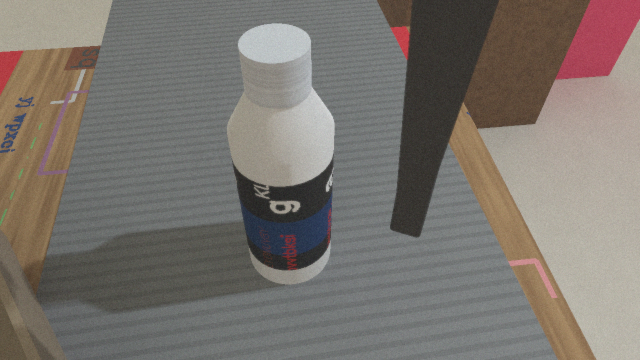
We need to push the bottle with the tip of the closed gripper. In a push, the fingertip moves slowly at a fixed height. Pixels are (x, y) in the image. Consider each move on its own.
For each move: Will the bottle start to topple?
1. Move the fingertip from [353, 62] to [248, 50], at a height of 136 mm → Yes
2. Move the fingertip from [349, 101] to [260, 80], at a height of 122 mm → Yes
